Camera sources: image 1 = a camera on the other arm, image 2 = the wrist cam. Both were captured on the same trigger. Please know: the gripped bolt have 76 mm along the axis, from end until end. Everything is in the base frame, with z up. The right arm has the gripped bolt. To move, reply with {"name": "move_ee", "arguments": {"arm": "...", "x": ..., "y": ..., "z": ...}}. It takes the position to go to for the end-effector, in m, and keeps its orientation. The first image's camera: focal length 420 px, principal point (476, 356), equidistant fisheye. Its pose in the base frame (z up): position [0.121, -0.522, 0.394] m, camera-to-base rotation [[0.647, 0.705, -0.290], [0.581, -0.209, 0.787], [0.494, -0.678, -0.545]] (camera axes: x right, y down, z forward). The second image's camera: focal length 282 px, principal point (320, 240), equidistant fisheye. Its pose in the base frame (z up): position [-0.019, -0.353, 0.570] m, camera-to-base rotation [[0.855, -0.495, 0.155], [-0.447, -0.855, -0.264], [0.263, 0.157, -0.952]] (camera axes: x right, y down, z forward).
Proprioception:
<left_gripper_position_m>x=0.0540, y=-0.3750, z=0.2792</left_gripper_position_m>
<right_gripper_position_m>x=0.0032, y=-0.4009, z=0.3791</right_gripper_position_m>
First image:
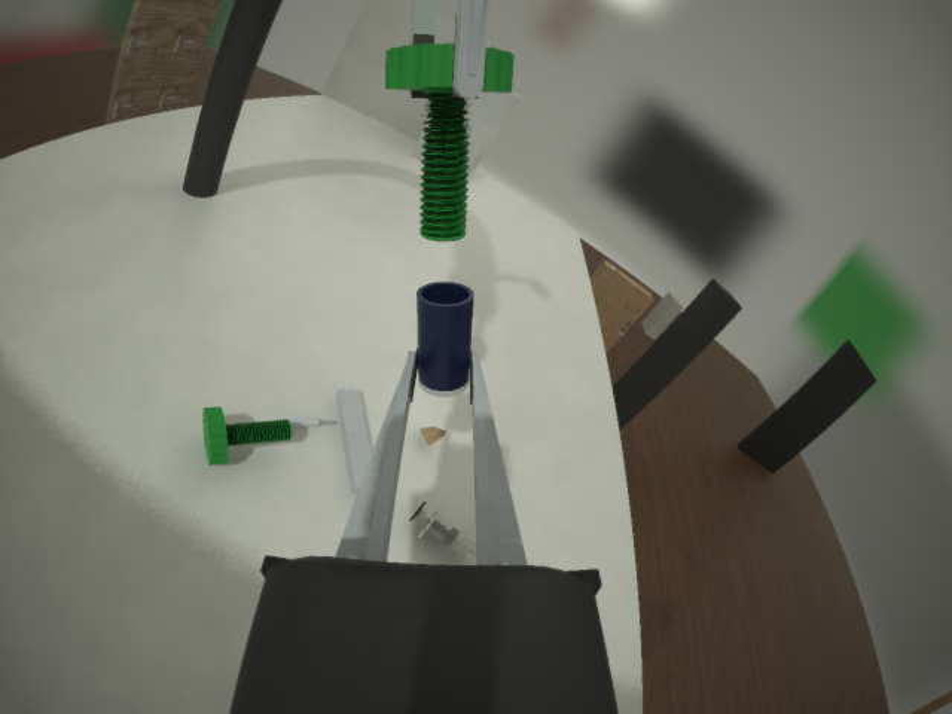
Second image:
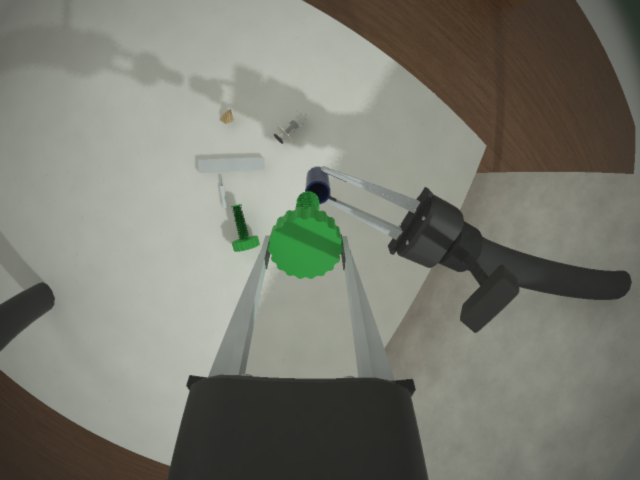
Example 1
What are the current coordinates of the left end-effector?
x=0.0540, y=-0.3750, z=0.2792
